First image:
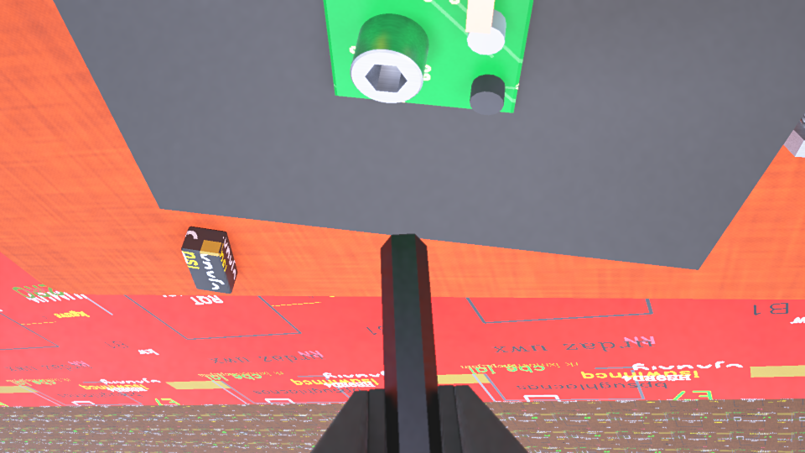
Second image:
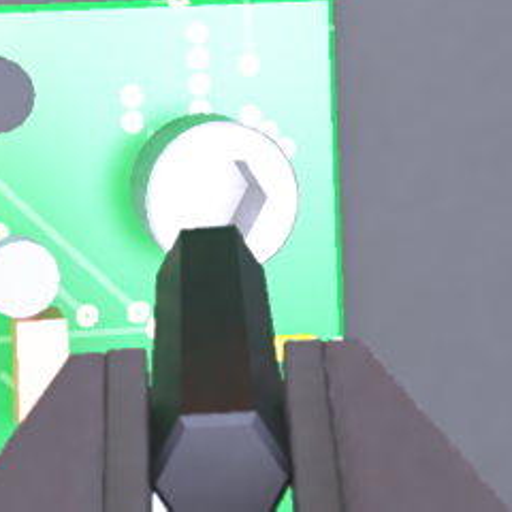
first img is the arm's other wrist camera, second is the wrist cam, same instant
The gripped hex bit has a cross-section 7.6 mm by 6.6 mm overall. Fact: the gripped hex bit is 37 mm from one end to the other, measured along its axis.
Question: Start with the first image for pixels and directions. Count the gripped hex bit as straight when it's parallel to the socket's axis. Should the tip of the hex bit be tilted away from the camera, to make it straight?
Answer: No

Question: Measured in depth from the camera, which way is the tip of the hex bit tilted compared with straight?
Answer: Away from the camera

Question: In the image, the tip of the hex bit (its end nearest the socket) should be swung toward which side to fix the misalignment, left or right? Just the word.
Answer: right

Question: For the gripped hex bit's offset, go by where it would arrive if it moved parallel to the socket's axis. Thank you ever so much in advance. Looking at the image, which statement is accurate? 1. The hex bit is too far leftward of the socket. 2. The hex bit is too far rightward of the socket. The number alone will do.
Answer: 2

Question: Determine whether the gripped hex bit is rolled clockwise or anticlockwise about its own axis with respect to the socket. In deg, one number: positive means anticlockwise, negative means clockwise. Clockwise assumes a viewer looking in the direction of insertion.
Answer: 2

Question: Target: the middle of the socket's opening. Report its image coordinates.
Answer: [386, 78]

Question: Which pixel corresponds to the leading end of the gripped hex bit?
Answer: [403, 244]

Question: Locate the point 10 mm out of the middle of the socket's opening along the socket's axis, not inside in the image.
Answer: [377, 118]

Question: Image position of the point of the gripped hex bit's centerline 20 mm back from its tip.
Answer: [409, 353]

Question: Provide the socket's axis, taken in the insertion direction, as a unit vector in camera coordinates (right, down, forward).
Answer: [0.14, -0.83, 0.54]

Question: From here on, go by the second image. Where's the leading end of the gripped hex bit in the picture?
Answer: [210, 270]

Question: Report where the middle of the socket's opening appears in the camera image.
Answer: [224, 199]

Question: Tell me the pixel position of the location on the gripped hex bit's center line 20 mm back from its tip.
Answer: [215, 367]

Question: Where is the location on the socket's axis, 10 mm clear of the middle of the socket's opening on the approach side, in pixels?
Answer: [247, 215]

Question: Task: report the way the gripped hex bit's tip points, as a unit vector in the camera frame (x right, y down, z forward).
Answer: [-0.01, -0.10, 0.99]

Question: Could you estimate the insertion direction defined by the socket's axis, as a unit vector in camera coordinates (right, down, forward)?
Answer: [-0.18, 0.02, 0.98]

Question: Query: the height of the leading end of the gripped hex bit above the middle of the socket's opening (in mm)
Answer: 36.2 mm

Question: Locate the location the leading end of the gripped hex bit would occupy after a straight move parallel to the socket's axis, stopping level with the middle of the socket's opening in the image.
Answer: [132, 203]

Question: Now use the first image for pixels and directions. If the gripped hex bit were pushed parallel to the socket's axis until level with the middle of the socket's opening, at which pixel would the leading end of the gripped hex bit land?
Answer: [429, 83]

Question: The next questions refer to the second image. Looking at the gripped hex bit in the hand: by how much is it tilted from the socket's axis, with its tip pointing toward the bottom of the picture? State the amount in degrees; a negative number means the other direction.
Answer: -7

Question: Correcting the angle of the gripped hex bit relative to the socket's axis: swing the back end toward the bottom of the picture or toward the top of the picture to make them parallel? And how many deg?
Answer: Up, 7°

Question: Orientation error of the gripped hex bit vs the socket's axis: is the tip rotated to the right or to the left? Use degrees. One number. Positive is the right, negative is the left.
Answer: 10

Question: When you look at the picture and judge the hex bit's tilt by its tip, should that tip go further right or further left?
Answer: The tip should go further left.

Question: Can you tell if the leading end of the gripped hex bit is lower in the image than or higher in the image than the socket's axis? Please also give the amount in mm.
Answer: Lower, 0.1 mm
